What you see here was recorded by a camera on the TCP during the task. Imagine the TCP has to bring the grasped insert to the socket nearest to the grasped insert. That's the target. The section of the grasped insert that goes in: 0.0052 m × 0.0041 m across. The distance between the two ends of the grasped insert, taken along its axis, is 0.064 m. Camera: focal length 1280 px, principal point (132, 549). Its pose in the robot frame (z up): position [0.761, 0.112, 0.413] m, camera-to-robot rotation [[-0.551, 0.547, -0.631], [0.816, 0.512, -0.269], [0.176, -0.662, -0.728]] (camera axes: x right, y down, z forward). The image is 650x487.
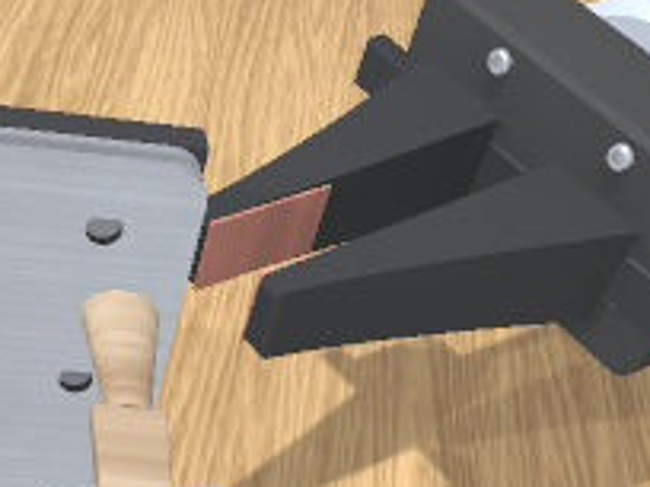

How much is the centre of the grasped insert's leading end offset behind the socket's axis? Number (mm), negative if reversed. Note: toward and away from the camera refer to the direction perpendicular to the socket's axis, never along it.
-2.9

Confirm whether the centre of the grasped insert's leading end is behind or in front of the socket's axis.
in front

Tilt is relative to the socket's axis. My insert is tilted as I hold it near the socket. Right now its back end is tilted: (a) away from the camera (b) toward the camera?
b

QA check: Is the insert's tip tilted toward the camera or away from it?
The tip is tilted 5° away from the camera.

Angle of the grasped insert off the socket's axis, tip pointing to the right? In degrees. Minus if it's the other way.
2

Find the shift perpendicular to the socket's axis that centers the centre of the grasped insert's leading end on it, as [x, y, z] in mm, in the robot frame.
[0.0, 0.0, -3.0]

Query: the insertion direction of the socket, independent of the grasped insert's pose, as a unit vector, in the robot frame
[-0.77, -0.63, 0.00]

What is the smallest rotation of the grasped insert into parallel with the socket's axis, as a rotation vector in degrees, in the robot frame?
[-3, 3, 3]
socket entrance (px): (104, 229)
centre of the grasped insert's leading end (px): (118, 296)
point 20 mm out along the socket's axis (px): (114, 308)
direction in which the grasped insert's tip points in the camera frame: [-0.05, -0.70, 0.72]

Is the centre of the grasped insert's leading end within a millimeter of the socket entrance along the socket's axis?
no
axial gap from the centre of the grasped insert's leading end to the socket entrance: 21.1 mm
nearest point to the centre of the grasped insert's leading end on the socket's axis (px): (115, 313)
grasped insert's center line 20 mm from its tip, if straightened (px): (131, 389)
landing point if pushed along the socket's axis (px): (107, 212)
